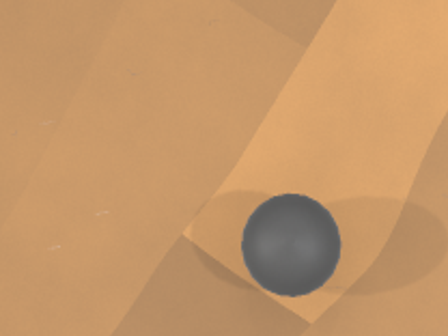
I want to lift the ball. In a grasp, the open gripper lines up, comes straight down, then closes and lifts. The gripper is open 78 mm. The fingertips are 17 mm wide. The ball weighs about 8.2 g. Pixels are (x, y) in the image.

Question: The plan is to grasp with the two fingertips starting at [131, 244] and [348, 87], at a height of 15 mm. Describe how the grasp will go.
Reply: The fingers miss it, and close on air.
